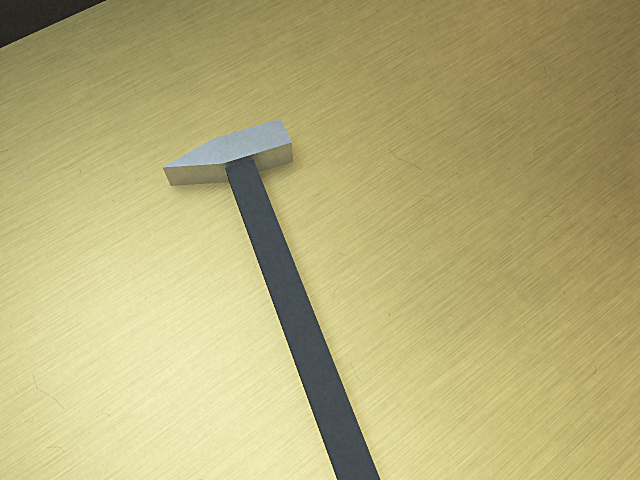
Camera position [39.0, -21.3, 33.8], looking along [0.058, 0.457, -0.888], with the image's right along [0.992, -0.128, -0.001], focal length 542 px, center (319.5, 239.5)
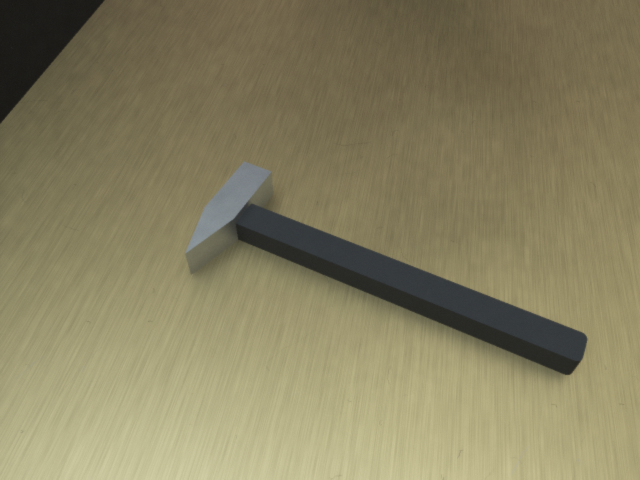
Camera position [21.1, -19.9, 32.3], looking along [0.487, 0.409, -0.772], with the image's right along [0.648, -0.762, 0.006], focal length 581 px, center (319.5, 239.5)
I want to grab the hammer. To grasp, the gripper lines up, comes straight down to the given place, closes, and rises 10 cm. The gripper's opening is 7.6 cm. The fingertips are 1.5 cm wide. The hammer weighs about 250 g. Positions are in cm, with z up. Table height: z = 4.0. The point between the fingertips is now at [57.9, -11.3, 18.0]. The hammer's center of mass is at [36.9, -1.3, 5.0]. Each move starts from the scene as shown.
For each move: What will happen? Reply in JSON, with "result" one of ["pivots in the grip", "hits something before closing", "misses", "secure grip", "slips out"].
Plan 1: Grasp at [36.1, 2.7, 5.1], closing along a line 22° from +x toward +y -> {"result": "misses"}
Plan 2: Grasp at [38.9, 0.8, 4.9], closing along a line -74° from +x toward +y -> {"result": "secure grip"}
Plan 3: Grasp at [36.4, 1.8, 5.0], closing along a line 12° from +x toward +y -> {"result": "slips out"}
